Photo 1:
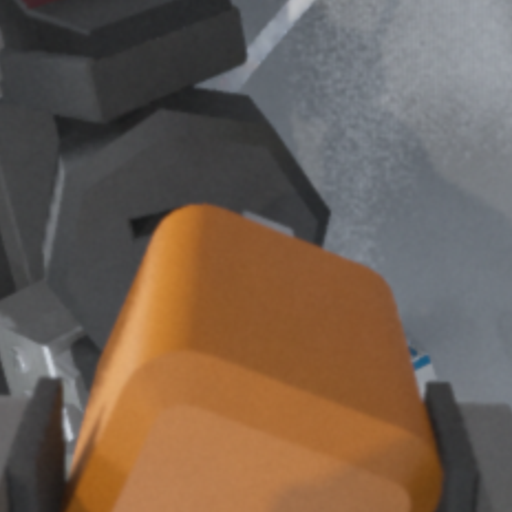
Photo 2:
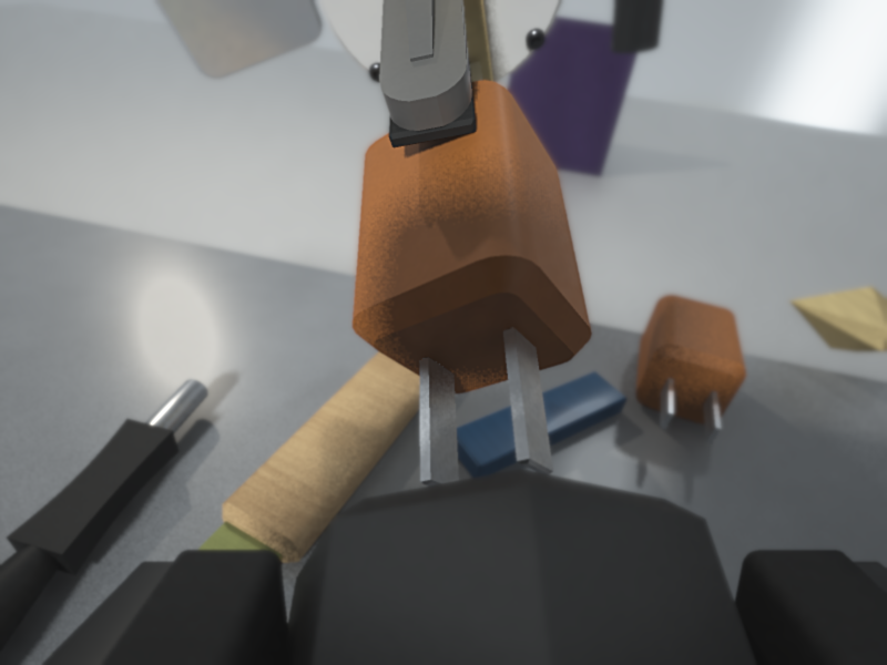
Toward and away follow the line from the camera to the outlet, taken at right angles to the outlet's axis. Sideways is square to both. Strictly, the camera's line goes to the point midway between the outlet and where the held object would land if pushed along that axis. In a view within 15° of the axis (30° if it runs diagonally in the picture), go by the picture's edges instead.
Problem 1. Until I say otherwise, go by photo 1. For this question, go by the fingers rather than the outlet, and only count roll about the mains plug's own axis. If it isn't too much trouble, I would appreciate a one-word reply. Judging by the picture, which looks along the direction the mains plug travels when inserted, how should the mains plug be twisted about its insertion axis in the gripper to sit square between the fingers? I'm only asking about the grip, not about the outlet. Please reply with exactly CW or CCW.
CCW
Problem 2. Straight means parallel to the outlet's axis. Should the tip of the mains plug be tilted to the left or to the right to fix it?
The tip should be tilted to the left.
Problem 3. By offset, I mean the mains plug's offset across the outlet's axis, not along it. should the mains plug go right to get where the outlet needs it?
no
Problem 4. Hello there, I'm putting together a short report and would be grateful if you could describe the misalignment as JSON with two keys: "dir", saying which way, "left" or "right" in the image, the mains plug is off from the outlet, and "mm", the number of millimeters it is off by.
{"dir": "right", "mm": 8}
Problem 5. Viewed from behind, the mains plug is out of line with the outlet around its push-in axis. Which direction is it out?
Clockwise
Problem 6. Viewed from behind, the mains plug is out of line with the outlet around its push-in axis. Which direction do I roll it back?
Counterclockwise
